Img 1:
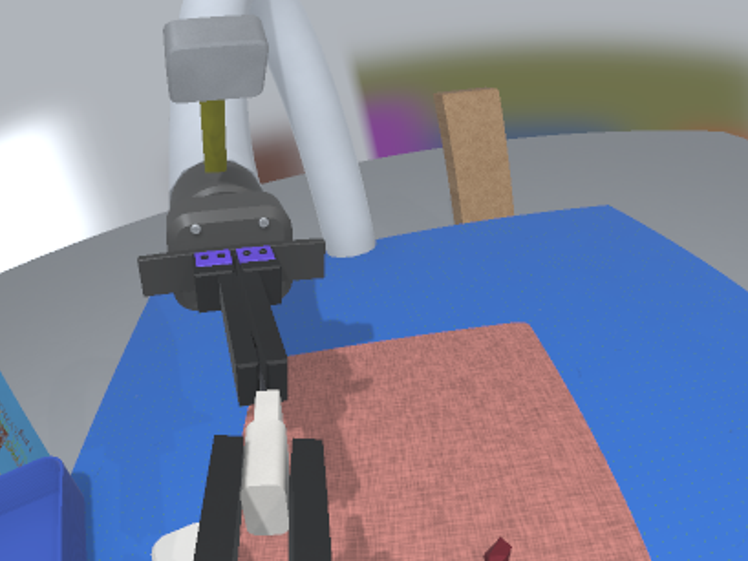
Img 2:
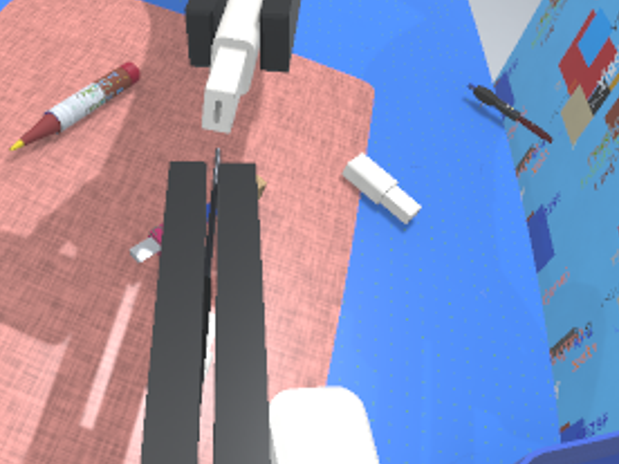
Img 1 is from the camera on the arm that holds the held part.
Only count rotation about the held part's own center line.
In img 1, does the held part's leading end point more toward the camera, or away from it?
Away
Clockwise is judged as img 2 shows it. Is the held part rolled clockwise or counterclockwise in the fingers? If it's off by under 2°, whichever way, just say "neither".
Clockwise
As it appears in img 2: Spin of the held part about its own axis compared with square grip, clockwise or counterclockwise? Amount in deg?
Clockwise, 8°
